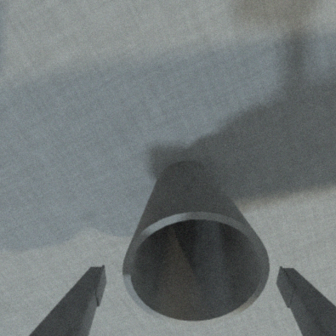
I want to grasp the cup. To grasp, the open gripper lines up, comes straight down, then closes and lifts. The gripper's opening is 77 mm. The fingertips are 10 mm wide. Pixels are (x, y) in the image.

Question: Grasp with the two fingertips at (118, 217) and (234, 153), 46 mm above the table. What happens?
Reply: It slips out as the fingers close.
